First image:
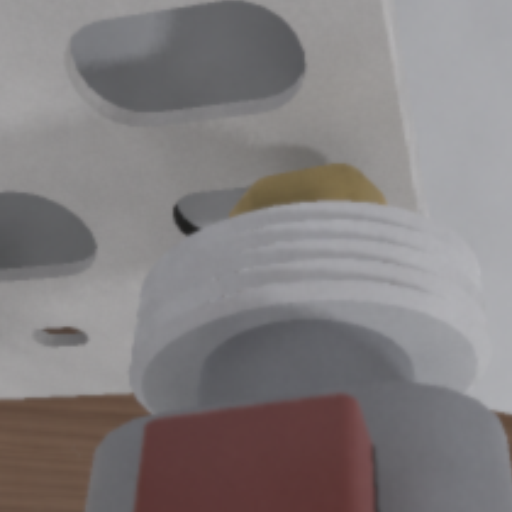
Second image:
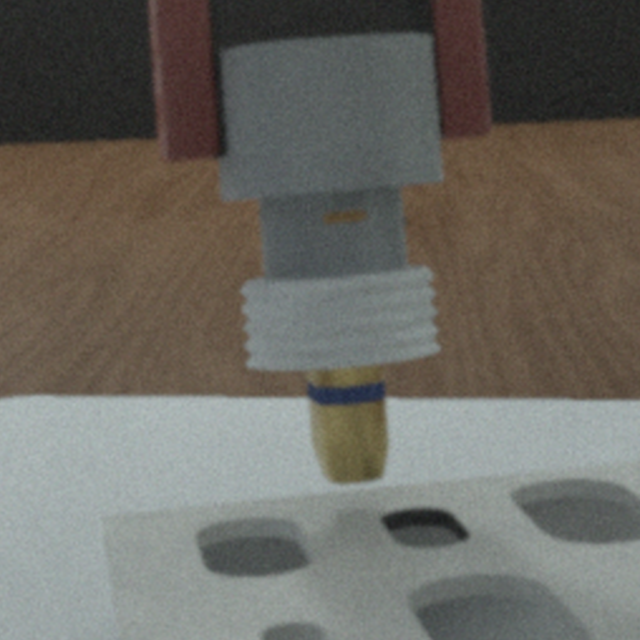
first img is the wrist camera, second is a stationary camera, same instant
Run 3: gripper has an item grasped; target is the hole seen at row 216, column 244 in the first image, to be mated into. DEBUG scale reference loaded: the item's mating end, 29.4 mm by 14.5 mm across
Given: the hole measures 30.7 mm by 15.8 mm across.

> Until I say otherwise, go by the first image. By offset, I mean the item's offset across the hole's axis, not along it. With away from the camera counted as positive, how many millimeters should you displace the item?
17.6 mm

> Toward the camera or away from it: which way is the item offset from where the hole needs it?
Toward

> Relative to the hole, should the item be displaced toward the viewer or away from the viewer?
Away from the viewer

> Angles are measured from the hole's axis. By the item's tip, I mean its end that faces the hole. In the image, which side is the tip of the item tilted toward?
Left

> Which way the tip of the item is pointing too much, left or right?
It points too much to the left.

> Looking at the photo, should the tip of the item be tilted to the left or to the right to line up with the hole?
To the right.

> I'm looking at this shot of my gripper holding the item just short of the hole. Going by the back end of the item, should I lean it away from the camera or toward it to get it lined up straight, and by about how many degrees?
Away from the camera, 4°

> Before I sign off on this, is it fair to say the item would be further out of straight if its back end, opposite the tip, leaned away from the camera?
No

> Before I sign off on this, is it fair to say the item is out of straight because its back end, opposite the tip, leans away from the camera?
No

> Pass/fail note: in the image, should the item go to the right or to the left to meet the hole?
To the left

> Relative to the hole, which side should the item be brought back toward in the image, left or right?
Left

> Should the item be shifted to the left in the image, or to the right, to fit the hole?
It should be shifted to the left.
